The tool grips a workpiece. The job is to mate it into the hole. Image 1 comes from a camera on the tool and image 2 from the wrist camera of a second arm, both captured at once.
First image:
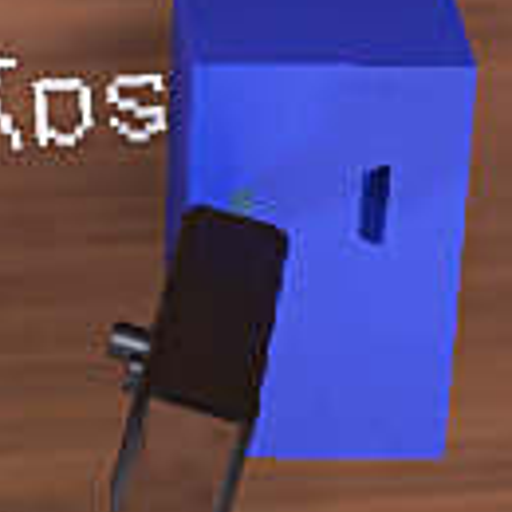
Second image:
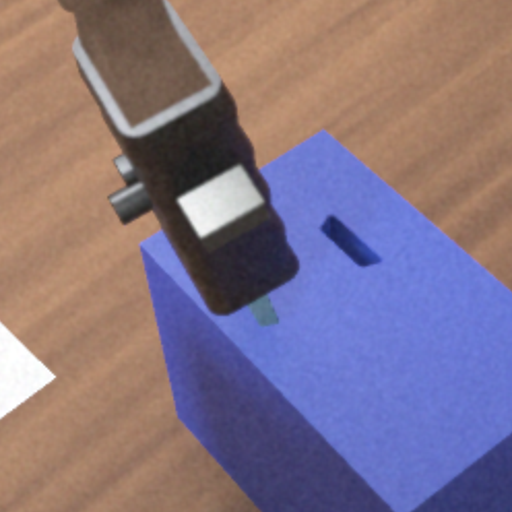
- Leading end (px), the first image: [234, 222]
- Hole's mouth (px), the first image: [374, 206]
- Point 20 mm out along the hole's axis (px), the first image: [413, 384]
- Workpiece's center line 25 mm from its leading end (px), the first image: [185, 442]
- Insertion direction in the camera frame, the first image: [-0.01, -0.37, 0.93]
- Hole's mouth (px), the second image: [348, 241]
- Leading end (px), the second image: [255, 300]
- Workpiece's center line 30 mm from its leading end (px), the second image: [132, 37]
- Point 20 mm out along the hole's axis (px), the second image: [339, 55]
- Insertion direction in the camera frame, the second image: [0.03, 0.67, 0.74]
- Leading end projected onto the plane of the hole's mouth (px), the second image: [256, 310]
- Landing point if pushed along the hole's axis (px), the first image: [233, 211]
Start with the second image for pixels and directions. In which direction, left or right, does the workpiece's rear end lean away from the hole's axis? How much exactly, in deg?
Left, 9°
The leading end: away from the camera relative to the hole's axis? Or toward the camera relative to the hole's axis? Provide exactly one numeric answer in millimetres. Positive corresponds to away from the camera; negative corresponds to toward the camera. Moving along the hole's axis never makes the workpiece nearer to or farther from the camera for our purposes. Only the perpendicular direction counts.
-5.8
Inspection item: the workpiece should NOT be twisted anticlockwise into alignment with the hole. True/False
False
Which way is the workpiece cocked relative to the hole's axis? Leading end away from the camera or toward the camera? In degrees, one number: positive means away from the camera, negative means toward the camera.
5
